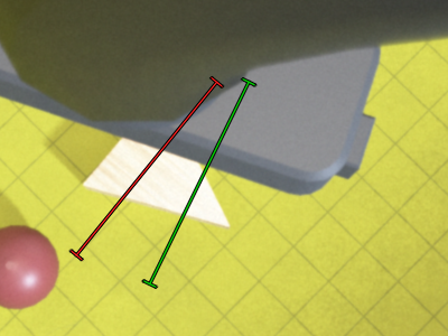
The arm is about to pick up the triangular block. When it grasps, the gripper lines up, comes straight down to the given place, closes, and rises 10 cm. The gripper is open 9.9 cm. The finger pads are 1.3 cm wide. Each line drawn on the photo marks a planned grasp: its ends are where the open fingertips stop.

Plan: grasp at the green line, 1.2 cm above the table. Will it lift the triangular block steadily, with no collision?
Yes
